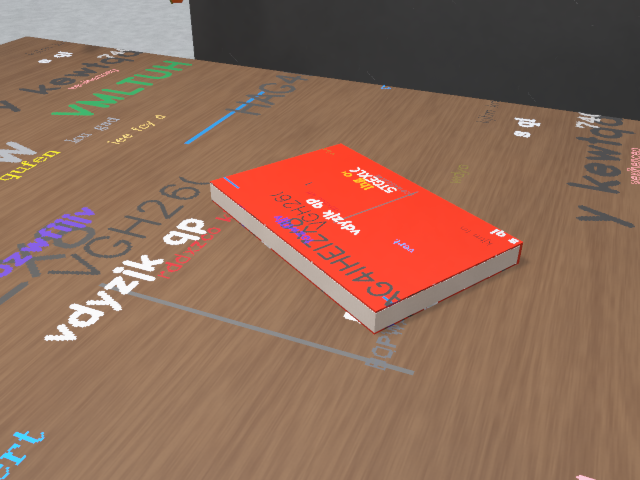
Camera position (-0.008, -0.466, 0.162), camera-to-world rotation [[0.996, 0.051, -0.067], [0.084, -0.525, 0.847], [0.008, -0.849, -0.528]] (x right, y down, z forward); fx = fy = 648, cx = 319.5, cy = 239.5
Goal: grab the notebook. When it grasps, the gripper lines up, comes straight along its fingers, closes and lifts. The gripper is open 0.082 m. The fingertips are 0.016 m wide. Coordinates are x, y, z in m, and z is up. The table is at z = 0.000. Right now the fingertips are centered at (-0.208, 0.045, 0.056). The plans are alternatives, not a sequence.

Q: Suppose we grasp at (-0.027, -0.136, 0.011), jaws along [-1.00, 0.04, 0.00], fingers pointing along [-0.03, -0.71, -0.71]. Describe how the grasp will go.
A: It slips out of the fingers as they lift.

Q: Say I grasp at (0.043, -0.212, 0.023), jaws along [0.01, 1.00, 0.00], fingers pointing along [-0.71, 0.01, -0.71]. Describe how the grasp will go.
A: The fingers miss it, and close on air.
